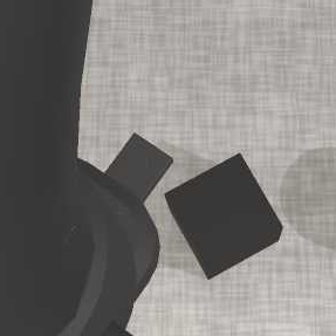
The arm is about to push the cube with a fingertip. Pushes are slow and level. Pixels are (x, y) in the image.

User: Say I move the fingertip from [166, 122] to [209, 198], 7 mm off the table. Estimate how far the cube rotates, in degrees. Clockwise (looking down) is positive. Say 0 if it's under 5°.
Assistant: 0
